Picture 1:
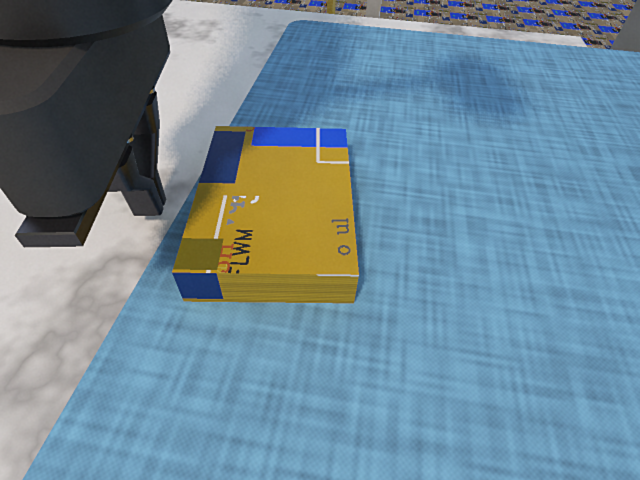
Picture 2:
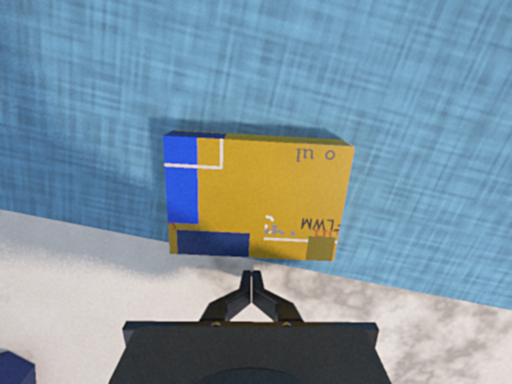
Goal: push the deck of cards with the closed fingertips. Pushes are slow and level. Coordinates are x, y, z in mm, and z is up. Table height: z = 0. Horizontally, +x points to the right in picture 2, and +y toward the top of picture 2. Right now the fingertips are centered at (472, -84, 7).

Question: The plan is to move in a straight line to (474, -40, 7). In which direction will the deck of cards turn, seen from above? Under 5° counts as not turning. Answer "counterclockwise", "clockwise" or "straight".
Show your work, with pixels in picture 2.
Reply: The push goes from (251, 278) to (254, 218).
In picture 2, it goes mostly up.
The center of mass is at (255, 197).
The push's line passes through the center of mass.
Pushing up, through the center of mass, slides it with almost no turn.
Answer: straight
